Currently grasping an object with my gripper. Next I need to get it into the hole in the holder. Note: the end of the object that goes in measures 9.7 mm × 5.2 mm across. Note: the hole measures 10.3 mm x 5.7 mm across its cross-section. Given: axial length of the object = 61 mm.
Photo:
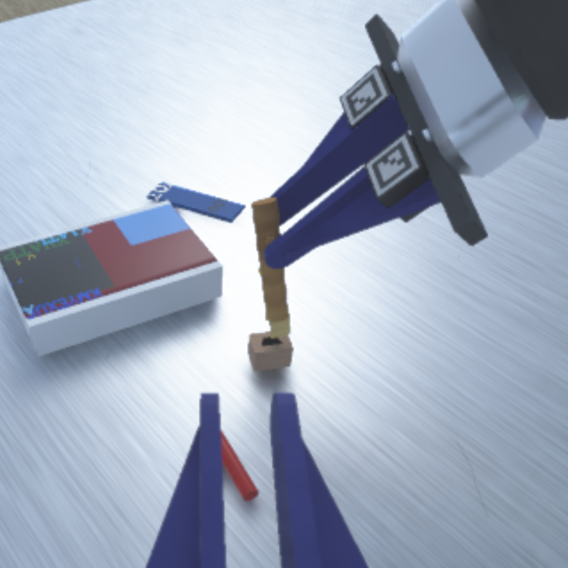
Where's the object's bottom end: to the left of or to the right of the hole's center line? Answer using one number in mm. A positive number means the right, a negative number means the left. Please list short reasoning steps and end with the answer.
Leading end at (279, 333), hole at (270, 340)
Gap along the axis ≈ 3.6 mm
Pushed straight in, it lands at (279, 339)
Its miss has a component of 7.9 px to the right
Scale that way ≈ 2.17 px/mm
Offset = 7.9 / 2.17 = 3.6 mm
Answer: 3.6
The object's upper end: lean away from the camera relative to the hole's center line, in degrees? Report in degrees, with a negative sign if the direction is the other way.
15
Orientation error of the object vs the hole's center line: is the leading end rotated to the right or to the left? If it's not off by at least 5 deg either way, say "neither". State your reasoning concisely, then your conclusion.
Leading end at (279, 333)
50 mm back along its center line: (266, 226)
If it were straight, that would be at (292, 240)
The difference has a component of 27.1 px to the left
At about 2.48 px/mm, that's 27.1 / 2.48 = 10.9 mm
Its upper end leans asin(10.9 / 50) = 13° that way, so its leading end points to the right
Answer: right
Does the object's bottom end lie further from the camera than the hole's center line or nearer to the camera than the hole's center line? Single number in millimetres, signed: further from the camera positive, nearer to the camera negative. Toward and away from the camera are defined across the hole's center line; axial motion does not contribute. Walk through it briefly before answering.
Leading end at (279, 333), hole at (270, 340)
Gap along the axis ≈ 3.6 mm
Pushed straight in, it lands at (279, 339)
Its miss has a component of 2.1 px further from the camera
Scale that way ≈ 1.48 px/mm
Offset = 2.1 / 1.48 = 1.4 mm
Answer: 1.4
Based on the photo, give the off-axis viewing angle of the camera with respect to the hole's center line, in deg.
47 deg
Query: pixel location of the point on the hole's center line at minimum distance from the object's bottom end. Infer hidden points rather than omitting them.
(271, 335)
